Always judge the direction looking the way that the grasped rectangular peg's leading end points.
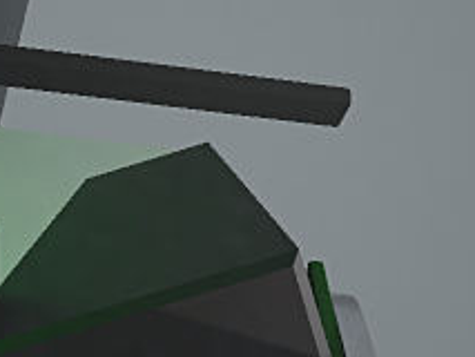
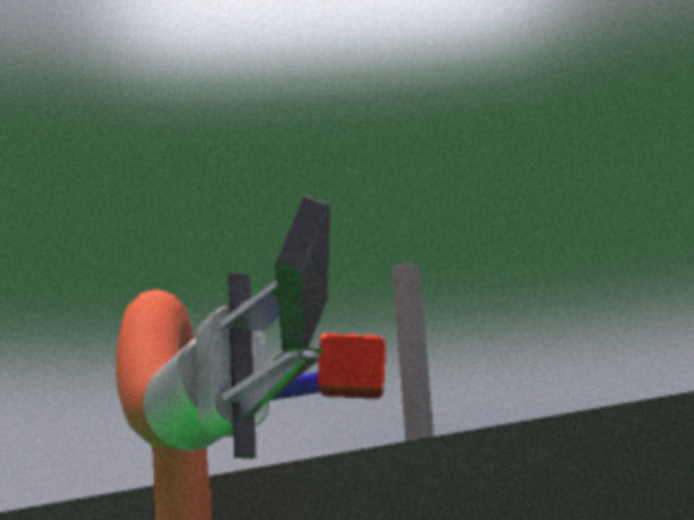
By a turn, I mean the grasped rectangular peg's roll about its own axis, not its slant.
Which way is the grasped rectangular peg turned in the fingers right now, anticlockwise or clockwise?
Anticlockwise
